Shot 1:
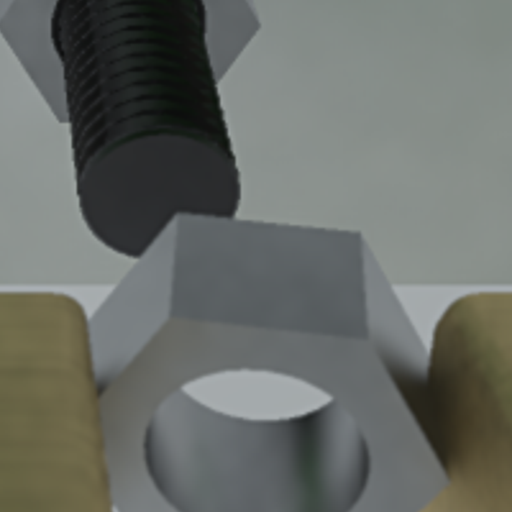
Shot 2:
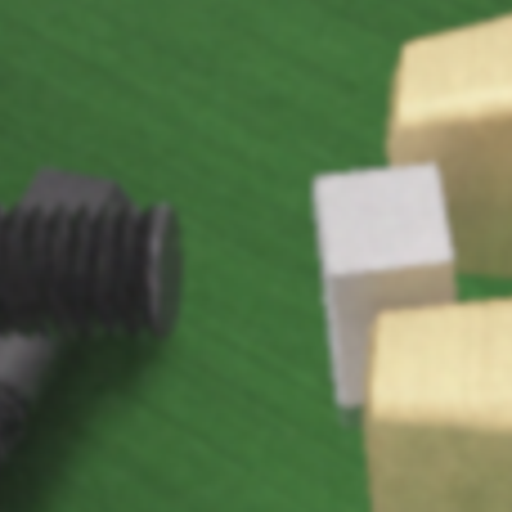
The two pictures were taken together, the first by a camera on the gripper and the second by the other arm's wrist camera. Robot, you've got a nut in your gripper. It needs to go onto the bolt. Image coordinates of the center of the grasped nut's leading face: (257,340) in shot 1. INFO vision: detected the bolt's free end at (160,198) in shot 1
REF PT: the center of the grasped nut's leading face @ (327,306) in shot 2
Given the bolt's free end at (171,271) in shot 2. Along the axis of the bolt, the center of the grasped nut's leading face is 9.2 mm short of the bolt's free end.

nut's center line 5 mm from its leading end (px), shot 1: (255,425)
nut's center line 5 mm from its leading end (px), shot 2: (416,295)
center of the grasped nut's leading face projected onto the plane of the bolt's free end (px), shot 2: (163,305)
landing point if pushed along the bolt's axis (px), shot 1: (225,208)
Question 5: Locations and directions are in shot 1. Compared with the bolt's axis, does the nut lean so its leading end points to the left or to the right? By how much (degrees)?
right, 9.5°
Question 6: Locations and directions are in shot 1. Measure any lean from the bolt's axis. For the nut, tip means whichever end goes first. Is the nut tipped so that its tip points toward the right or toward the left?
Its tip points toward the right.
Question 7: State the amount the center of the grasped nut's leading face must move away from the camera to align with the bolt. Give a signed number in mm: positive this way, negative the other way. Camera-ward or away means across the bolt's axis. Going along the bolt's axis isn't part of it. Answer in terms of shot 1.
-1
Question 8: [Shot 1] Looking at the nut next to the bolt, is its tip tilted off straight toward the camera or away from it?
Its tip is tilted off away from the camera.
